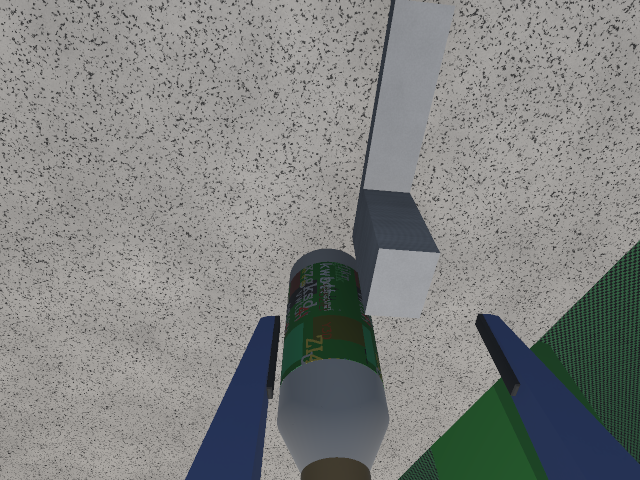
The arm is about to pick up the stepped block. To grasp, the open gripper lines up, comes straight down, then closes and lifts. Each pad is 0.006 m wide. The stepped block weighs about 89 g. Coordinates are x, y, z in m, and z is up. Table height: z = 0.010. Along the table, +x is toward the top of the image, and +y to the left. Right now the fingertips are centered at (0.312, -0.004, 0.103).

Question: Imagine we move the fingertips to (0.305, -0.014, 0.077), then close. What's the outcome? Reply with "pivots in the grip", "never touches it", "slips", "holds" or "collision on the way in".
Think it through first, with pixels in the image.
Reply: Open fingertips: (306, 292) and (473, 291)
Their height above the table: 0.067 m
Way in: clear.
The fingers overlap it by 0.004 m from their tips.
Width at the pads: 0.026 m
Once gripped, the pads press on it about 5° from head-on.
Weight: about 89 g
Center of mass: (391, 207), 0.024 m horizontally from the middle of where it's gripped
The pads can hold that.
Answer: holds
